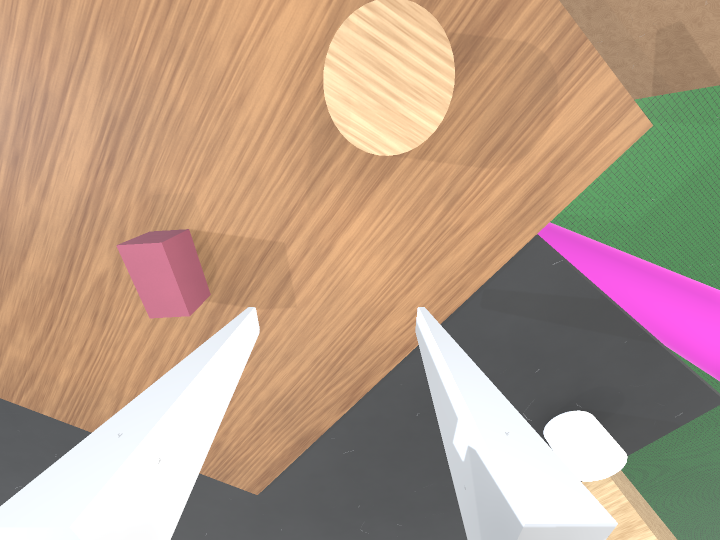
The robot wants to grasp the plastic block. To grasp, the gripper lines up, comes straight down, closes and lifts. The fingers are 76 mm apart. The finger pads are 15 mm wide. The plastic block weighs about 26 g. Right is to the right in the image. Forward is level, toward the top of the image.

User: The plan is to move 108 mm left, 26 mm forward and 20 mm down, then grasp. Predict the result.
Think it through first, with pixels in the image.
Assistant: Open fingertips: (49, 252) and (200, 252)
Their height above the table: 34 mm
Way in: clear.
Between the pads: nothing. They close 8 mm short of it.
Answer: The fingers miss it, and close on air.

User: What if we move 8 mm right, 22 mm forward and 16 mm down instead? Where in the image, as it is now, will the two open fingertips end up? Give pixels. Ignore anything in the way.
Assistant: (277, 263) and (430, 263)

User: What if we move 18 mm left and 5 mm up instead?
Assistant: (215, 325) and (380, 325)

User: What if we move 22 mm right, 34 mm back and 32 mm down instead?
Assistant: (317, 334) and (435, 333)
